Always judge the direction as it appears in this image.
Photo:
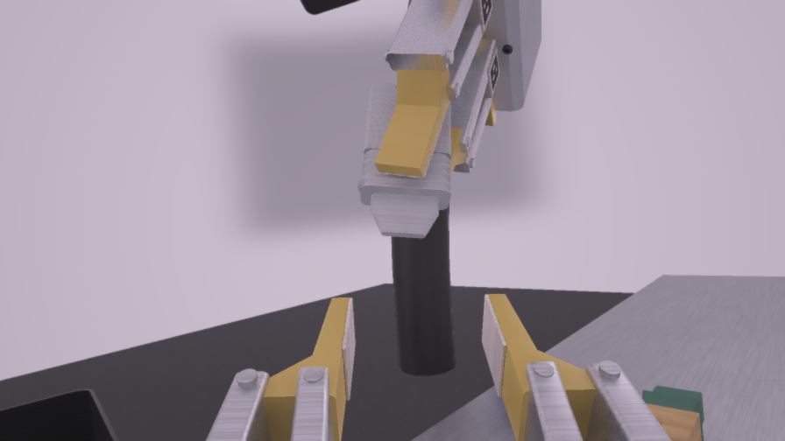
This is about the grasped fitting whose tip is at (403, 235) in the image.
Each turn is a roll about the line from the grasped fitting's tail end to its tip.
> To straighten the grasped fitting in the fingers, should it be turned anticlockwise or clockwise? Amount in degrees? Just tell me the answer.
18° anticlockwise
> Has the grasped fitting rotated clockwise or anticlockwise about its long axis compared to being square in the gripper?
clockwise
